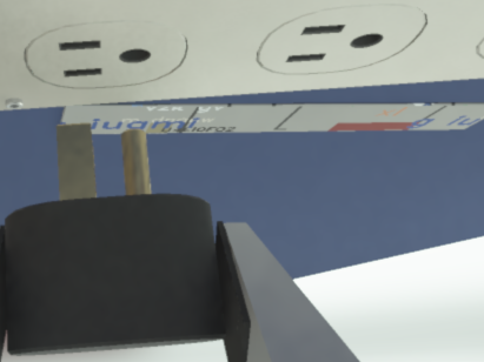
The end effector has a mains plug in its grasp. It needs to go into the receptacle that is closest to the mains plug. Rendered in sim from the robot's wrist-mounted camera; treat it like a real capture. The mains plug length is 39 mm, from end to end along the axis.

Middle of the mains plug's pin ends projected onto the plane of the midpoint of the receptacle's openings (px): [96, 50]
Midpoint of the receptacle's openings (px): [106, 58]
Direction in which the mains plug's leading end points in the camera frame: [-0.07, -0.95, 0.32]
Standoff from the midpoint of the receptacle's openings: 17.8 mm
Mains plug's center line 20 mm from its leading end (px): [109, 237]
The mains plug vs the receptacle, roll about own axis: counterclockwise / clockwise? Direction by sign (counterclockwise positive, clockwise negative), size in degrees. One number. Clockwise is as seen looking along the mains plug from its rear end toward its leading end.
0.0
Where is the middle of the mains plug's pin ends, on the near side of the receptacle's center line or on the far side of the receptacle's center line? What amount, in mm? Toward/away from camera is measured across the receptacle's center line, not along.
3.8 mm to the near side
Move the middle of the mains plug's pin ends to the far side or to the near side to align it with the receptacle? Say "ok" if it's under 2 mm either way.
Far side
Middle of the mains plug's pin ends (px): [102, 133]
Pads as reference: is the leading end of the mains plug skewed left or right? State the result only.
Left
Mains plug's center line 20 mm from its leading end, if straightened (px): [109, 237]
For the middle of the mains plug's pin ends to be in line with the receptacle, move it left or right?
Right
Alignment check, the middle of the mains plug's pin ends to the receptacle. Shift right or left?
Right
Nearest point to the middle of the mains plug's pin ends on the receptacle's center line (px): [112, 139]
